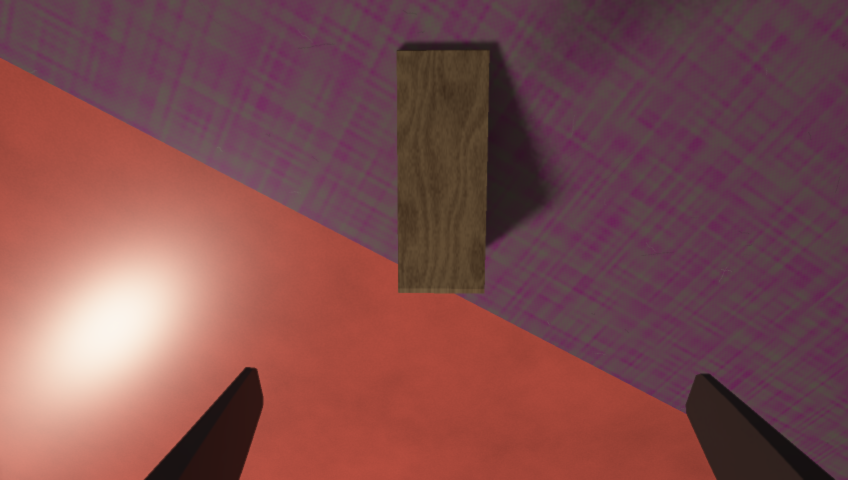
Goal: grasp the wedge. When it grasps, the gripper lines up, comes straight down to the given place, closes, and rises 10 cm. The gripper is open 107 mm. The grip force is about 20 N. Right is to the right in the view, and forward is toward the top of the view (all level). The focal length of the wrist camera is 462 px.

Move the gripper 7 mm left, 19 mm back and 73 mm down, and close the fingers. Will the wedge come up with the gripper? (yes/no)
no
